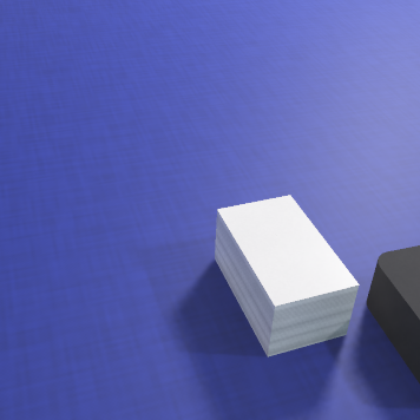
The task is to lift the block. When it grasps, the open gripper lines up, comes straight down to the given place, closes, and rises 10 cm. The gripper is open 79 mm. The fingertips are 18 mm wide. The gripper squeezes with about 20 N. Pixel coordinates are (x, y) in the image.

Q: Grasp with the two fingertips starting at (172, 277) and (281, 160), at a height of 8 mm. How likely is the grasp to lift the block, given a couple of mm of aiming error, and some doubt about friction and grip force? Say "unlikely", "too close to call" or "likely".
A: unlikely
